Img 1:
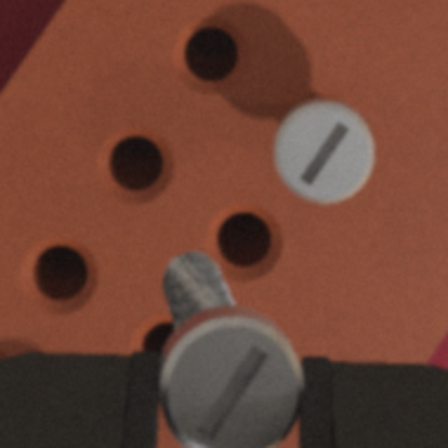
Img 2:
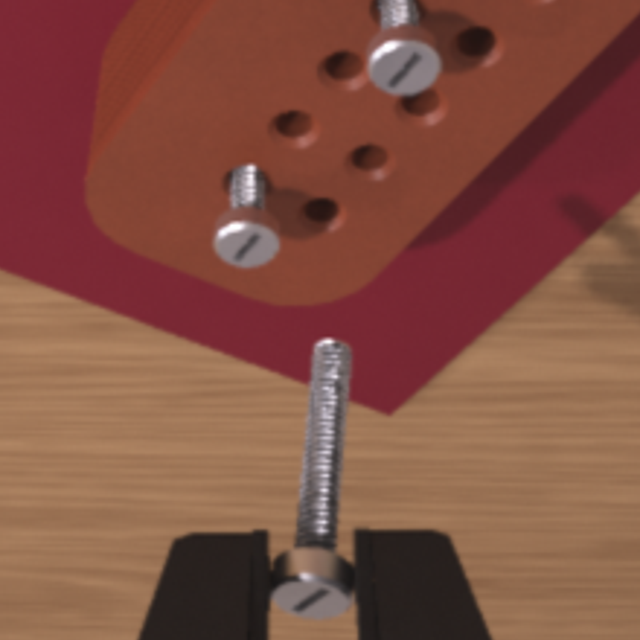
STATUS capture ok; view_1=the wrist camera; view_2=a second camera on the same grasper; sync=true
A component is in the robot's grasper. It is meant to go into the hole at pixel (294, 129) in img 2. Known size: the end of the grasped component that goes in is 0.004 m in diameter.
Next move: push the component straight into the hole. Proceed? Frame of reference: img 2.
Not yet. Swing the component's tail end 6° right, pivoting on its leading end. Shift the component 3 mm left and 4 mm toward the camera. Then guide it straight in.
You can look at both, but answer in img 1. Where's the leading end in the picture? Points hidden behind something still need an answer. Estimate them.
[191, 280]
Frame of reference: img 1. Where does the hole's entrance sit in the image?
[244, 241]
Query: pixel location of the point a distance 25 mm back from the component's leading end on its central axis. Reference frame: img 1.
[228, 381]
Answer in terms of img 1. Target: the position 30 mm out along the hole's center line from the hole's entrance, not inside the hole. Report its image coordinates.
[243, 341]
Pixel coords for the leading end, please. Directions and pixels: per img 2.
[332, 350]
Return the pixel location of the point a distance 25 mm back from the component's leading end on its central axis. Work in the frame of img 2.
[312, 577]
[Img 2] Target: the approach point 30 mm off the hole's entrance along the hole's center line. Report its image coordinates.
[298, 335]
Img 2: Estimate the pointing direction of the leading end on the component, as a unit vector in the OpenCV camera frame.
[0.11, -0.66, 0.75]
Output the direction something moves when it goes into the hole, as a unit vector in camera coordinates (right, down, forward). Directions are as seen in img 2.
[0.00, -0.64, 0.77]
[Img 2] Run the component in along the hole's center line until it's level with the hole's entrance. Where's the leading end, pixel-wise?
[324, 151]
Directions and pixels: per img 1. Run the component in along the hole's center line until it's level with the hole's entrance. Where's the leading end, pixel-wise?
[201, 194]
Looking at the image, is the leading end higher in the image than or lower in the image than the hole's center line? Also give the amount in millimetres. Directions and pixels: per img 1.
higher, 4 mm
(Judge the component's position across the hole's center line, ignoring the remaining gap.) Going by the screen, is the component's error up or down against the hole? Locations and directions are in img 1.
The error is up on the screen.
